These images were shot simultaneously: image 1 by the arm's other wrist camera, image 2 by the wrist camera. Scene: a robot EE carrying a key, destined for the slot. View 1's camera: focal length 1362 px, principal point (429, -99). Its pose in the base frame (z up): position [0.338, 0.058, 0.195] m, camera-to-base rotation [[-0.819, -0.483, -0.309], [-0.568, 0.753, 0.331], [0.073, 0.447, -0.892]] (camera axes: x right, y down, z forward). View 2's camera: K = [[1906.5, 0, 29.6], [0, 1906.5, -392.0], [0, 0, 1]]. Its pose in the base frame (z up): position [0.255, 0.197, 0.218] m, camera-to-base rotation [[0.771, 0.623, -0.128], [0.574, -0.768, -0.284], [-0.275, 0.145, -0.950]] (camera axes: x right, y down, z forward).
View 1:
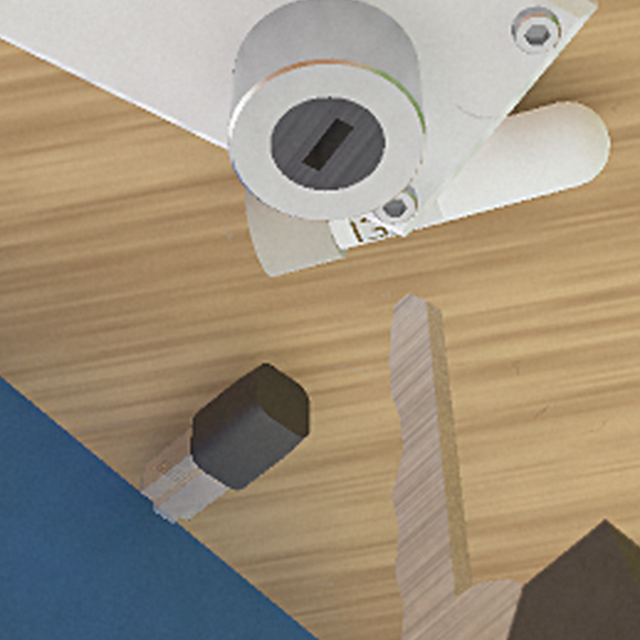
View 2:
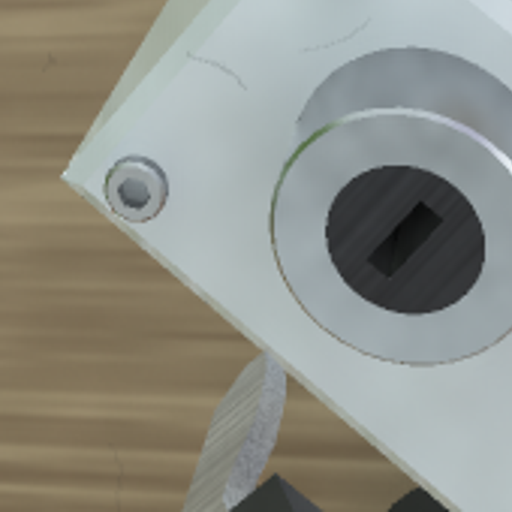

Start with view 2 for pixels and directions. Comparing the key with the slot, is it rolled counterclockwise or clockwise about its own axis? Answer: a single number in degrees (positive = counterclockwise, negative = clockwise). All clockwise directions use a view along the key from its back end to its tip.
-6
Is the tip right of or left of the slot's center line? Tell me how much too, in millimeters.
7.4 mm left
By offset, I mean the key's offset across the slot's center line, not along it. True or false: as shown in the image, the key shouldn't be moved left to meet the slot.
True
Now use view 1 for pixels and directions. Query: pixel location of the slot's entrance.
(327, 144)
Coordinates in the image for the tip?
(408, 304)
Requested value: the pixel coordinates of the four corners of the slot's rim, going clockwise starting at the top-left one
(336, 117), (354, 127), (319, 171), (301, 162)
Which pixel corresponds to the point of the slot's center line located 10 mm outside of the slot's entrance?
(328, 204)
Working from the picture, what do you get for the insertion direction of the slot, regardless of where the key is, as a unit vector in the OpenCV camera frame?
[-0.07, -0.45, 0.89]
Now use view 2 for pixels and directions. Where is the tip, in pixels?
(265, 368)
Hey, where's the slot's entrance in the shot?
(404, 239)
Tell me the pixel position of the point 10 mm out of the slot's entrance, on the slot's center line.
(392, 302)
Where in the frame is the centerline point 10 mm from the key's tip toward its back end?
(240, 453)
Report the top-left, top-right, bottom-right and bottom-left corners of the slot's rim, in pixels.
(420, 200), (444, 220), (389, 278), (365, 259)
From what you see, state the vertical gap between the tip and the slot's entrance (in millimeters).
23.7
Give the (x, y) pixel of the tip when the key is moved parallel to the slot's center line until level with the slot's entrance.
(312, 212)
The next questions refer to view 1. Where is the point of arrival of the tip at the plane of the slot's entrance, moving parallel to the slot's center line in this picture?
(395, 149)
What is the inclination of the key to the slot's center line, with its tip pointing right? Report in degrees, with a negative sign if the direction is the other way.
0
